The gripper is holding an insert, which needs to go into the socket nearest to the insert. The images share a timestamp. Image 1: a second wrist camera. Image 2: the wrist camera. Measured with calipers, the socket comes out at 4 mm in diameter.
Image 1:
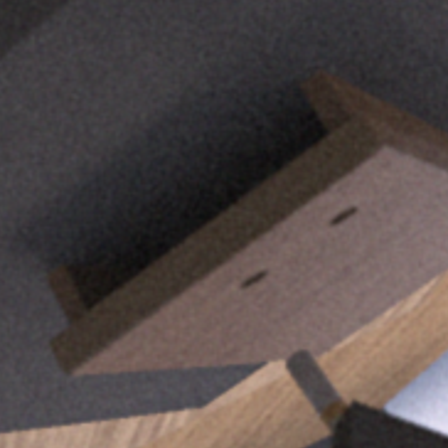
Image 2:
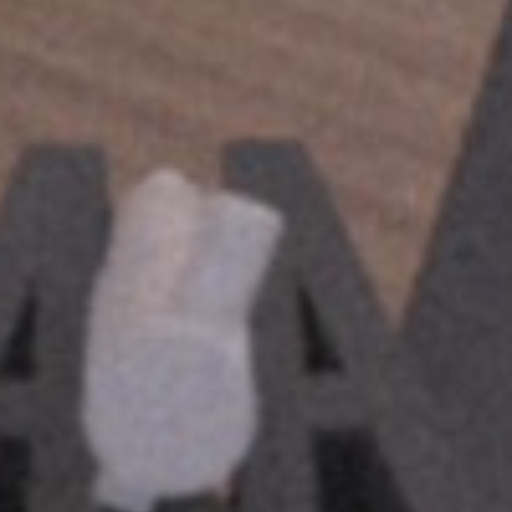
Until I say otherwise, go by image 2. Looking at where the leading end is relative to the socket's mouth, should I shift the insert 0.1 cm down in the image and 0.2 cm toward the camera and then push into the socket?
Not yet. Tilt the insert's rear end 8° up in the image and 18° away from the camera, pivoting on its leading end. Then make that move, and guide it straight in.
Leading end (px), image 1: (297, 359)
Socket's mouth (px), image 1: (253, 279)
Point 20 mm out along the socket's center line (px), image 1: (338, 421)
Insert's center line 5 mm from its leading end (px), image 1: (318, 389)
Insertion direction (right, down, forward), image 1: [-0.52, -0.81, 0.26]
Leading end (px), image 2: (163, 199)
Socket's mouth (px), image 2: (95, 230)
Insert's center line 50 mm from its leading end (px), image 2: (168, 360)
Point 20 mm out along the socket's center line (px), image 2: (181, 207)
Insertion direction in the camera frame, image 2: [-0.30, 0.29, 0.91]
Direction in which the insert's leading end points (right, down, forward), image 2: [-0.04, 0.09, 1.00]
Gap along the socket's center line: 1.1 cm
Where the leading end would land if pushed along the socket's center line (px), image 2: (118, 212)
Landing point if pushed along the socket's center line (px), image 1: (253, 284)
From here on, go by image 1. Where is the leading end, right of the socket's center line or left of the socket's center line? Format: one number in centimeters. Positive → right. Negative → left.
0.0
